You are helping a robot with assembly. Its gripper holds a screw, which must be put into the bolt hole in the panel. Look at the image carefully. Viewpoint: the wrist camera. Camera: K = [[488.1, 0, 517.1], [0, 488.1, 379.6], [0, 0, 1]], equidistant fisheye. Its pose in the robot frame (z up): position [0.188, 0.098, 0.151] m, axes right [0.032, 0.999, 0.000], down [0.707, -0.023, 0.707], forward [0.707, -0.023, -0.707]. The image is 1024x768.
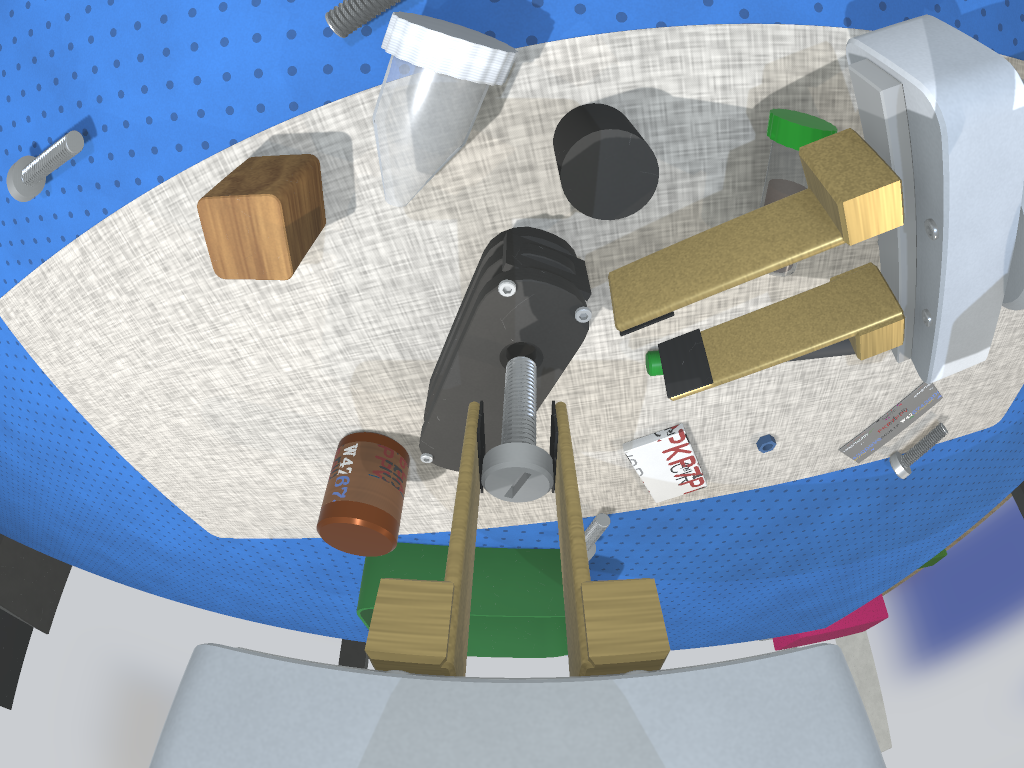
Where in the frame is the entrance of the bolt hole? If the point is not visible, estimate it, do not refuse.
(521, 358)

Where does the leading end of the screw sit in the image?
(521, 366)

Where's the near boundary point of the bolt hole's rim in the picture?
(521, 346)

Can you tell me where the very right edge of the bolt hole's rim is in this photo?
(537, 357)

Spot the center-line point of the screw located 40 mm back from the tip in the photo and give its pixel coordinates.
(517, 468)

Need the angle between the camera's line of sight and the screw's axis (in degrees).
43 degrees

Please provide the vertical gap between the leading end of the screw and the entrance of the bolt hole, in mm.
2.3 mm

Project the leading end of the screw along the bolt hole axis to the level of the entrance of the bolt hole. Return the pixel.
(521, 362)

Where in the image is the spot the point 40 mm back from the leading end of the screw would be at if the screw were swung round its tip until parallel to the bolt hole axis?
(522, 469)

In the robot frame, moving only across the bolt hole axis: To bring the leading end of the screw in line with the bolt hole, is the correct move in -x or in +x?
-x

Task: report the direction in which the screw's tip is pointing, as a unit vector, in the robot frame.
[0.01, 0.03, -1.00]

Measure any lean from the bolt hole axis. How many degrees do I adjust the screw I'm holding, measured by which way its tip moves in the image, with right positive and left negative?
-2°

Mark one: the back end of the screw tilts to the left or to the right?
left

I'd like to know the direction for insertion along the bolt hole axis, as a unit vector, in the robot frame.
[0.00, 0.00, -1.00]

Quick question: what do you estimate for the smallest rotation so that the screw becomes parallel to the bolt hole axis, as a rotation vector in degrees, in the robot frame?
[-2, 1, 0]

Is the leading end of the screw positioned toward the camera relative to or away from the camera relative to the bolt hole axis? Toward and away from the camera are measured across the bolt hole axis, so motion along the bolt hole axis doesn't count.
away

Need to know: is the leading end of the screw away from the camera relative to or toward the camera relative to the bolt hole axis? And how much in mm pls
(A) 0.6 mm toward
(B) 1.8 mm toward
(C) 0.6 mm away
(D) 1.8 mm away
D

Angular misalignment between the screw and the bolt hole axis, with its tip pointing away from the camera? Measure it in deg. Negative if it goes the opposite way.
1
